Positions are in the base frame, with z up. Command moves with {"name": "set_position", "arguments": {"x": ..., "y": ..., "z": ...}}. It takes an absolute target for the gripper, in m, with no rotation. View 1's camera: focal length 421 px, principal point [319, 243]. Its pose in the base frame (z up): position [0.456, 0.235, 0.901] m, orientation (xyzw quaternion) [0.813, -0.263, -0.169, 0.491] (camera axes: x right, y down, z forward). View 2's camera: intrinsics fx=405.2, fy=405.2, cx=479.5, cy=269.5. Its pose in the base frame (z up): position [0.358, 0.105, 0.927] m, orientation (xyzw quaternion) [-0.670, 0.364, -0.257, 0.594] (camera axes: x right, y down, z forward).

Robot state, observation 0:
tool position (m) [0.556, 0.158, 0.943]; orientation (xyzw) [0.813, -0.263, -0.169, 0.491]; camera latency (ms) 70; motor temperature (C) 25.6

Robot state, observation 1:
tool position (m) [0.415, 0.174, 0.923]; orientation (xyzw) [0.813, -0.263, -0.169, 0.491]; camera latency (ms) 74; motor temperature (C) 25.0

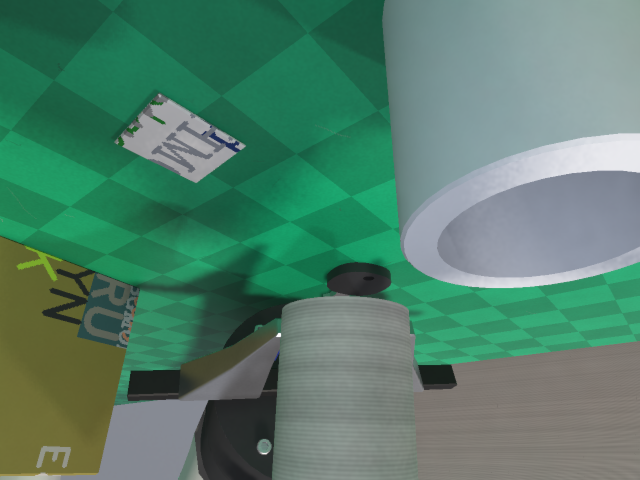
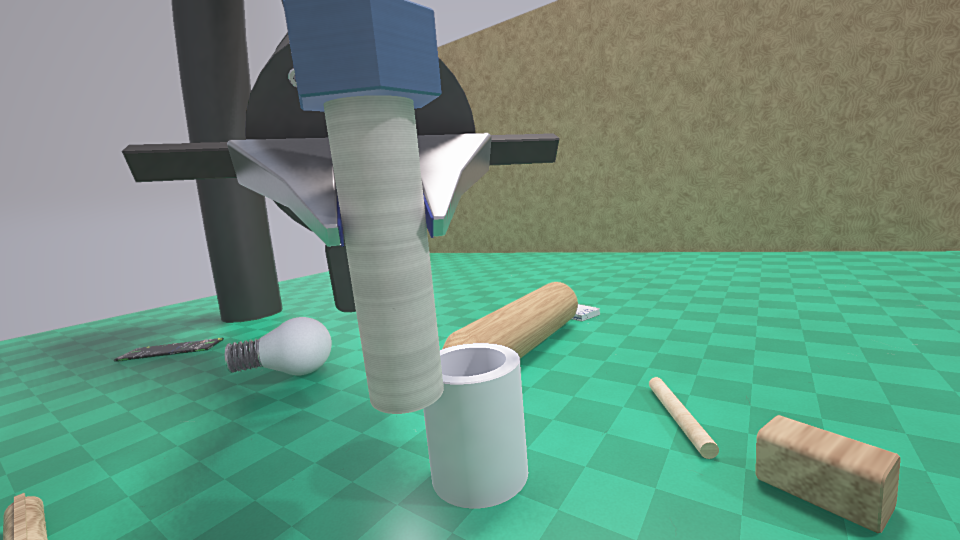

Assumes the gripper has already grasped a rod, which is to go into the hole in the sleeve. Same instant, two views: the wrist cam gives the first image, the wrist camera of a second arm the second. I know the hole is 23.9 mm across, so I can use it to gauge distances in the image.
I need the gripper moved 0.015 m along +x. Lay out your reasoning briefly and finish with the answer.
Now at [0.415, 0.174, 0.923]
Move by [0.015, 0.000, 0.000]
x: 0.415 + 0.015 = 0.430
y: 0.174 + 0.000 = 0.174
z: 0.923 + 0.000 = 0.923
Answer: {"name": "set_position", "arguments": {"x": 0.430, "y": 0.174, "z": 0.923}}
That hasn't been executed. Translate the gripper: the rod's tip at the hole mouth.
{"name": "set_position", "arguments": {"x": 0.444, "y": 0.177, "z": 0.920}}
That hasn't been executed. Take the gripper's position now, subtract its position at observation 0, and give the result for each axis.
[-0.141, 0.016, -0.020]
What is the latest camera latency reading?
74 ms
